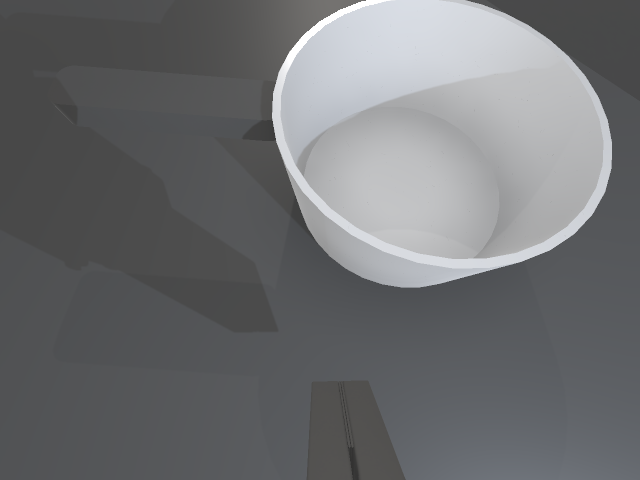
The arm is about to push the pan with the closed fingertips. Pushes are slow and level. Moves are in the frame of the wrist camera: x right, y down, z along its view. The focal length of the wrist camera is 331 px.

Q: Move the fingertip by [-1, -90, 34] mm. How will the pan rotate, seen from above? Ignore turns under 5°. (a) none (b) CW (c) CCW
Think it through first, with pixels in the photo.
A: The push goes from [340, 407] to [333, 184].
In the photo, it goes mostly up.
The center of mass is at [402, 162]. Projected to the push's height, it's at [408, 147].
The push's line passes left of the center of mass.
Pushing up, left of the center of mass, turns it clockwise.
Answer: b
